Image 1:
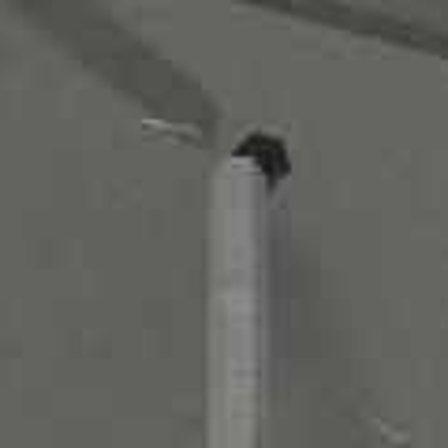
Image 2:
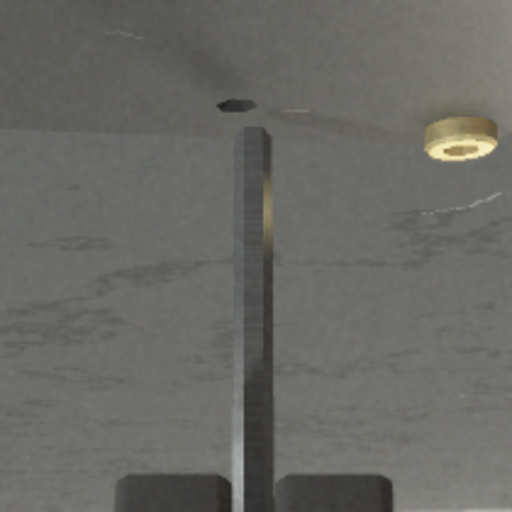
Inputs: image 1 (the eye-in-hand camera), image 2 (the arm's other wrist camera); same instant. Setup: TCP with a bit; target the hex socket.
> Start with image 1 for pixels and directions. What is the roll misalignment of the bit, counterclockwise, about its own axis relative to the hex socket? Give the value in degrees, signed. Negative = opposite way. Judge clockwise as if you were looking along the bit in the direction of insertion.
14
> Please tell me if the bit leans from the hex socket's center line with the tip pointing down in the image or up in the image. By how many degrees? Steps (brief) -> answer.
Tip at [238, 175]
20 mm back along its center line: [238, 377]
If it were straight, that would be at [225, 263]
The difference has a component of 120.3 px down in the image
At about 17.69 px/mm, that's 120.3 / 17.69 = 6.8 mm
Its back end leans asin(6.8 / 20) = 20° that way, so its tip points up in the image
Final answer: up, 20°
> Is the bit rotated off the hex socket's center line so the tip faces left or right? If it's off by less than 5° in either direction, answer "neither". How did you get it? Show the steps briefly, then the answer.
Tip at [238, 175]
20 mm back along its center line: [238, 377]
If it were straight, that would be at [225, 263]
The difference has a component of 13.1 px right
At about 18.17 px/mm, that's 13.1 / 18.17 = 0.7 mm
Its back end leans asin(0.7 / 20) = 2° that way, so its tip points left
Final answer: neither
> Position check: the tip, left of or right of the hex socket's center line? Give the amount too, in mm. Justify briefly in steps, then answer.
Tip at [238, 175], hex socket at [261, 162]
Gap along the axis ≈ 2.8 mm
Pushed straight in, it lands at [240, 164]
Its miss has a component of 21.7 px left
Scale that way ≈ 15.85 px/mm
Offset = 21.7 / 15.85 = 1.4 mm
Final answer: left, 1.4 mm
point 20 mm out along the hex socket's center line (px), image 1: [252, 247]
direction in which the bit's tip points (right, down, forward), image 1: [0.01, -0.74, 0.68]
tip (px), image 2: [253, 135]
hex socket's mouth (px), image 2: [236, 105]
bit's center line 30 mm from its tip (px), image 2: [253, 438]
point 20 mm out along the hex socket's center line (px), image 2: [245, 328]
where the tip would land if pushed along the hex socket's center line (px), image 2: [252, 104]
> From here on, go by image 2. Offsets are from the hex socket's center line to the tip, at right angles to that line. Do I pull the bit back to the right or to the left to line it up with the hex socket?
left
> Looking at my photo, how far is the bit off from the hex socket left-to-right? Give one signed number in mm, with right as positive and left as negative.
+1.4 mm
